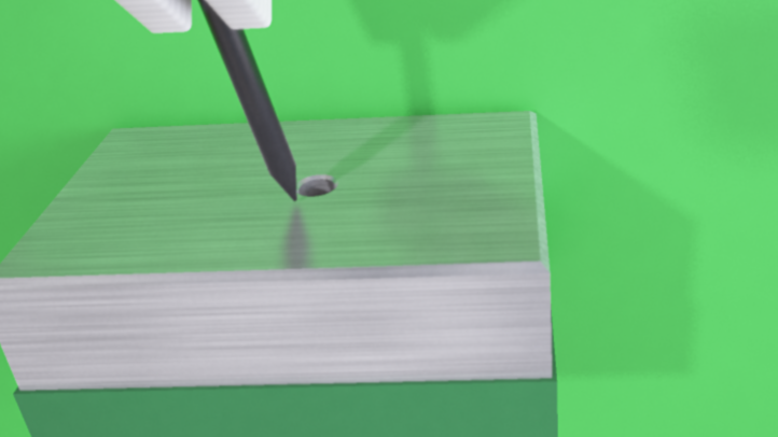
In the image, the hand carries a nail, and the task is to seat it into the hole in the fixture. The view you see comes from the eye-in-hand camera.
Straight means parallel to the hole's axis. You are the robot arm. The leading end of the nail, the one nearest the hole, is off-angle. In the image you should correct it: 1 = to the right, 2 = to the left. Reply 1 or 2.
2
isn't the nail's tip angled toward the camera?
no
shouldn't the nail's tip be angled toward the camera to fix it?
yes
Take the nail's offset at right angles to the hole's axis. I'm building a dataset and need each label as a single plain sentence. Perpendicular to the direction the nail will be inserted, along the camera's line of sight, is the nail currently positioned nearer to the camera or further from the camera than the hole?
It is positioned nearer to the camera.
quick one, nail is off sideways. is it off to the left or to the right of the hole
to the left
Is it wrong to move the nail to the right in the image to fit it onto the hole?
No
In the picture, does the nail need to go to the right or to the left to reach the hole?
It needs to go to the right.
